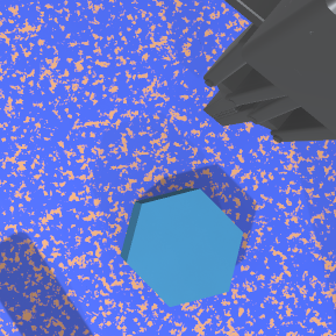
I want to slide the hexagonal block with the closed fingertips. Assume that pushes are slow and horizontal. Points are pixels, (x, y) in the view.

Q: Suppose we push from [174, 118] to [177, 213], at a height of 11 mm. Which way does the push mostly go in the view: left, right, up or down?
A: down

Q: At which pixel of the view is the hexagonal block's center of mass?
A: [179, 244]

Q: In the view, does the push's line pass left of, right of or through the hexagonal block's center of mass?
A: Through it

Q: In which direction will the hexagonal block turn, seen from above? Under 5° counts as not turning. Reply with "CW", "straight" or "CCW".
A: straight
